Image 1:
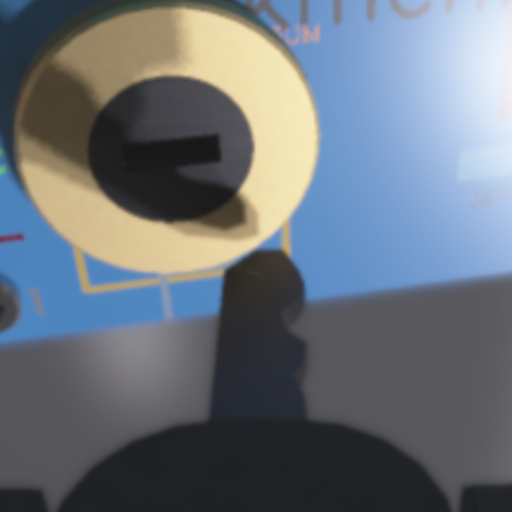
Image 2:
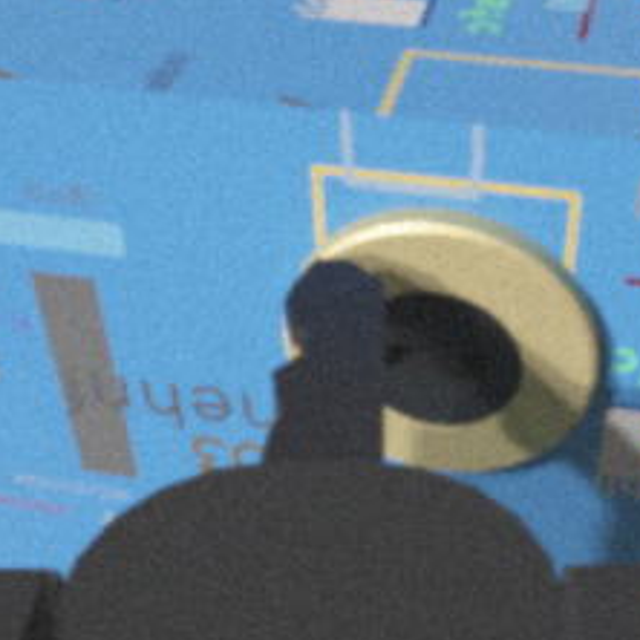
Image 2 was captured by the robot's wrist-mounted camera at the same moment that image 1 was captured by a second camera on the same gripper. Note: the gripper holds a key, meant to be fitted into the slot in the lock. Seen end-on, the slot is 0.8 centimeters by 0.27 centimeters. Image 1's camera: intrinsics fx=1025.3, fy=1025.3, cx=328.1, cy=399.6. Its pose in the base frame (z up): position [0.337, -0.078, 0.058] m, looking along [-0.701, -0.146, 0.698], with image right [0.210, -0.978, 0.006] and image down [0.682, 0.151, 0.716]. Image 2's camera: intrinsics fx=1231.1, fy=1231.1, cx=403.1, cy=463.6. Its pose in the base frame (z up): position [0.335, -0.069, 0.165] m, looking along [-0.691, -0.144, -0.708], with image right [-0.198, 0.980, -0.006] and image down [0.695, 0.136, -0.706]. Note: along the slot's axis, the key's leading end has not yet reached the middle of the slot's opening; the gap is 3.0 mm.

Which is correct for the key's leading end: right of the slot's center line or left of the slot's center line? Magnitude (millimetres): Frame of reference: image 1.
right, 5.9 mm
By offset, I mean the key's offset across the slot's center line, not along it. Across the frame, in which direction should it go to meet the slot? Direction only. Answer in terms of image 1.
left
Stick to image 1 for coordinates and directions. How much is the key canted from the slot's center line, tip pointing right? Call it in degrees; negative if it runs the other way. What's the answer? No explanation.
12
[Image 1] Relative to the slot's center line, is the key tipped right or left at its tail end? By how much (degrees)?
left, 12°
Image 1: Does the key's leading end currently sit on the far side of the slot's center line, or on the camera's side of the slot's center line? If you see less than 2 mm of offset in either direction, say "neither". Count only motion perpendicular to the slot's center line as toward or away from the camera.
far side
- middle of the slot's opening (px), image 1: (172, 153)
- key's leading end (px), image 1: (270, 259)
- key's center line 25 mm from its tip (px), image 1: (258, 474)
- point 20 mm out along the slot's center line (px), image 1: (202, 303)
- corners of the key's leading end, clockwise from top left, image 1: (256, 248), (283, 248), (283, 270), (258, 270)
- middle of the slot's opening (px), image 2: (436, 361)
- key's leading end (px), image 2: (332, 271)
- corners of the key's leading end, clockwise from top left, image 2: (315, 258), (347, 257), (348, 284), (317, 284)
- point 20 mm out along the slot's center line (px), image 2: (383, 551)
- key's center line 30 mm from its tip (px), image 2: (313, 597)
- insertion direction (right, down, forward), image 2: [0.20, -0.70, 0.69]
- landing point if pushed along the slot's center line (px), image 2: (342, 247)
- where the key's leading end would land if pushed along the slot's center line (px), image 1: (264, 240)
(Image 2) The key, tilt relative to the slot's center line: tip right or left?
left
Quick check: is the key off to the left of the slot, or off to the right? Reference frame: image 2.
It's off to the left.
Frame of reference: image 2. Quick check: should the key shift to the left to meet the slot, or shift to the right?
It should shift to the right.
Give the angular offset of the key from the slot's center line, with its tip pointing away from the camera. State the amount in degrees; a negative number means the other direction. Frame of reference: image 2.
4
